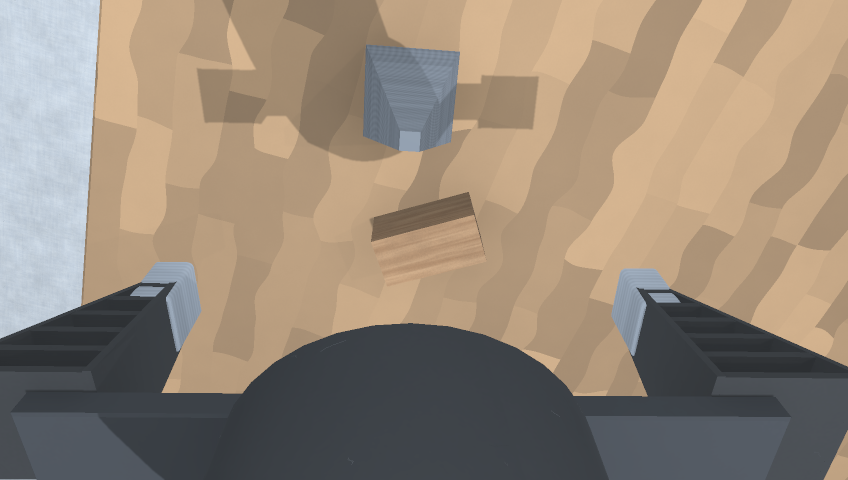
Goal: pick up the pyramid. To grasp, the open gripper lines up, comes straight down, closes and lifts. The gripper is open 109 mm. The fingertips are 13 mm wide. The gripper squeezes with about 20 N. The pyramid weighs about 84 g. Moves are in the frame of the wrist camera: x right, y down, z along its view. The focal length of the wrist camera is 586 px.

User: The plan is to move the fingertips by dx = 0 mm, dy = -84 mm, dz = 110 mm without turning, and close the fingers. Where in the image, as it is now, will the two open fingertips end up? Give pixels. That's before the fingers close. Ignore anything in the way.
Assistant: (294, 79) and (536, 85)

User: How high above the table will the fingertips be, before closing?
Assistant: 69 mm

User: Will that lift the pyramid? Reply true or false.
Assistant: false

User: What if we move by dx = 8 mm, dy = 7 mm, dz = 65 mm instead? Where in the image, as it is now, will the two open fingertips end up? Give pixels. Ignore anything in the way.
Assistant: (287, 292) and (579, 295)

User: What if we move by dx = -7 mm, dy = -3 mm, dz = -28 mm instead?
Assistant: (115, 285) and (626, 291)

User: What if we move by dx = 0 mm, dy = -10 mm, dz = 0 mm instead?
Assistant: (198, 250) and (615, 256)

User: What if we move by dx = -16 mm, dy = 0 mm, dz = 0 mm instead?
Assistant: (134, 288) and (552, 293)

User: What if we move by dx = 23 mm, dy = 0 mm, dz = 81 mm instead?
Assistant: (335, 271) and (607, 275)

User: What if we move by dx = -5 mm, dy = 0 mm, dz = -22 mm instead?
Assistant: (138, 296) and (624, 301)

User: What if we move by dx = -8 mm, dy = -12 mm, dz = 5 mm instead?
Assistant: (174, 240) and (578, 246)

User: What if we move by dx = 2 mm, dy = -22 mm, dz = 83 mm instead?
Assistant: (283, 216) and (553, 220)
